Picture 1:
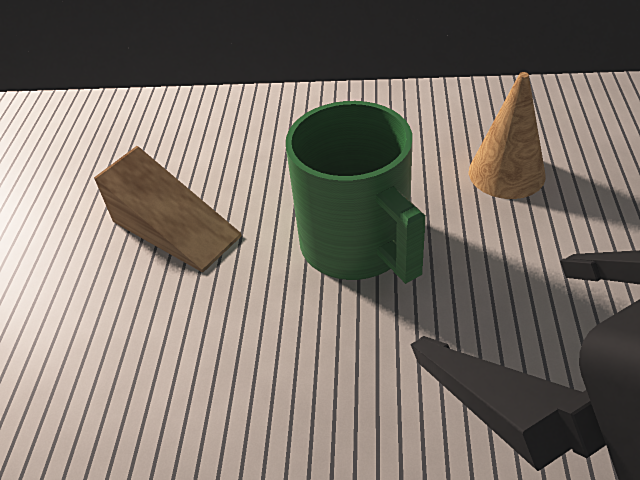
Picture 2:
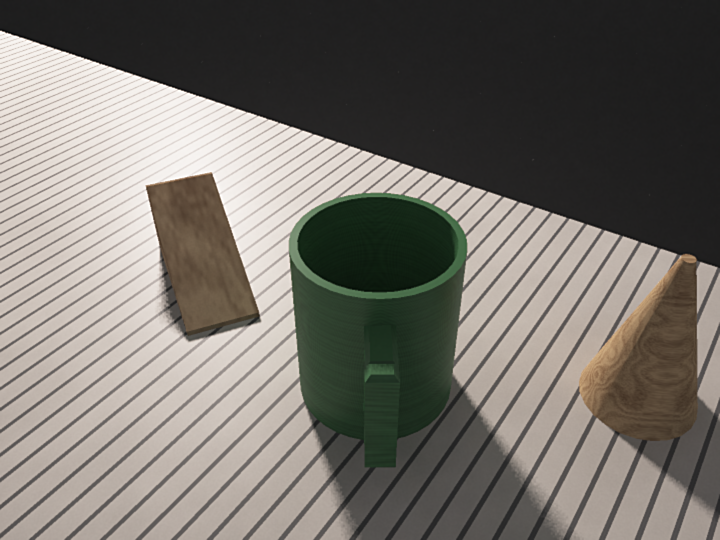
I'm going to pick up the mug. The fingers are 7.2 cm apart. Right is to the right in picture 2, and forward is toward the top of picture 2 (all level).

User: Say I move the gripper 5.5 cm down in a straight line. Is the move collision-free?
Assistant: Yes.
